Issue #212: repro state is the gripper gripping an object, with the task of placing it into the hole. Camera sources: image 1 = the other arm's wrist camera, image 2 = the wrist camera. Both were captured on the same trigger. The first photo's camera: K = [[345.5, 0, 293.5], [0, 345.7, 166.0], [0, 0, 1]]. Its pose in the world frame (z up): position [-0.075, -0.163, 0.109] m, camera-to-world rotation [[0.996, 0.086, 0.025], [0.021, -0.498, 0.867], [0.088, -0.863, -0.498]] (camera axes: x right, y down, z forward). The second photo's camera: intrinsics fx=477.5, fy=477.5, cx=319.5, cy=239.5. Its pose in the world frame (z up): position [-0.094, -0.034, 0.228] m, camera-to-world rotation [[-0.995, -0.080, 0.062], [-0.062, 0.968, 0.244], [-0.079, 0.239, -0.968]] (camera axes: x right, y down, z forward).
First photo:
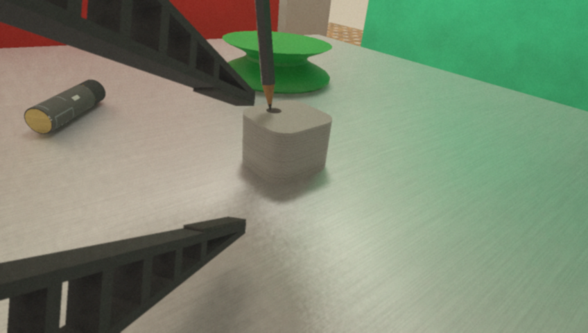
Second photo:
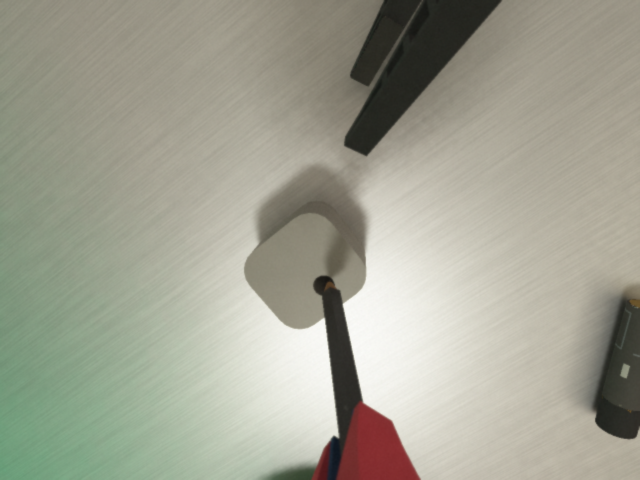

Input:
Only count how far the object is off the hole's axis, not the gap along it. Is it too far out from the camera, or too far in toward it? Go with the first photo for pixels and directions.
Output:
Too far in toward the camera, 2.7 mm.
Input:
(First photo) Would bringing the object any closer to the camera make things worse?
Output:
Yes
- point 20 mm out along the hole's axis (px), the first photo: (276, 77)
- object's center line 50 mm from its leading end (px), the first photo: (263, 19)
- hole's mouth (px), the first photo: (274, 110)
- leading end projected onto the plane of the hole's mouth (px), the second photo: (329, 279)
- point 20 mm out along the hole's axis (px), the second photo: (320, 302)
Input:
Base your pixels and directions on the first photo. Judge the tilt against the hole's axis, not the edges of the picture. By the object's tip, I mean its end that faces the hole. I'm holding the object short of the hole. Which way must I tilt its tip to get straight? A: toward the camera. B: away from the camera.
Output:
B
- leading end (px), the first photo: (270, 110)
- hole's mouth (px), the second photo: (323, 285)
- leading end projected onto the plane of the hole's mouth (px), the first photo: (270, 111)
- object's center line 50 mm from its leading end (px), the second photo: (339, 342)
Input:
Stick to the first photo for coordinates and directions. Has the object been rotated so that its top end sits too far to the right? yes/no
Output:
no
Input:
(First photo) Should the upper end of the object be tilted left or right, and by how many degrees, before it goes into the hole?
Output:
Right, 7.4 degrees
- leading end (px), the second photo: (329, 280)
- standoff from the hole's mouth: 1.2 mm
